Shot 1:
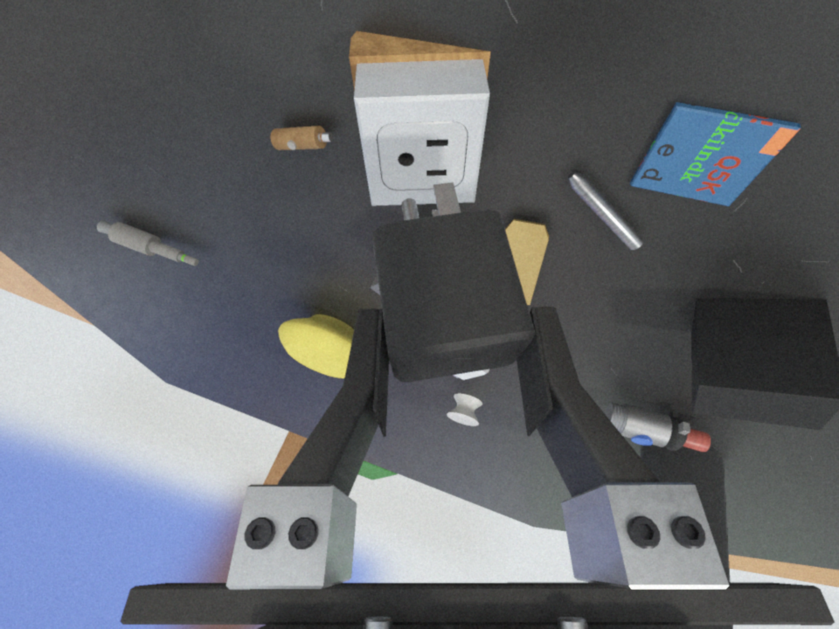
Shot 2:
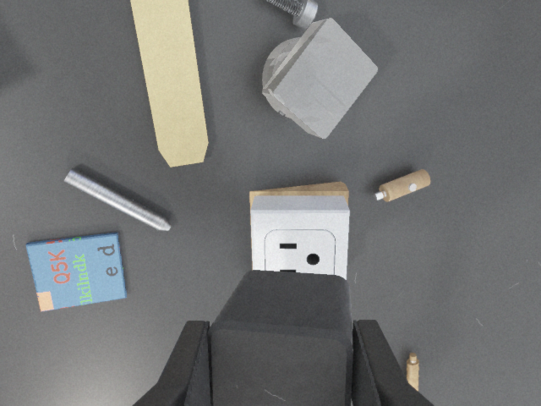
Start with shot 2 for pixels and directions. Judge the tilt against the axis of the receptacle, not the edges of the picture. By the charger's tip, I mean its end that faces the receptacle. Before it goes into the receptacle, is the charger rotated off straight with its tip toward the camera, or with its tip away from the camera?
It's rotated with its tip away from the camera.
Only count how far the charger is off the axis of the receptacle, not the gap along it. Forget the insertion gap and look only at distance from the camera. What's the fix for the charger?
Move it toward the camera.
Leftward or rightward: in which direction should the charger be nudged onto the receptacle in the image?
Rightward
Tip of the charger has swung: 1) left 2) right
2
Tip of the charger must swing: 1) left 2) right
1
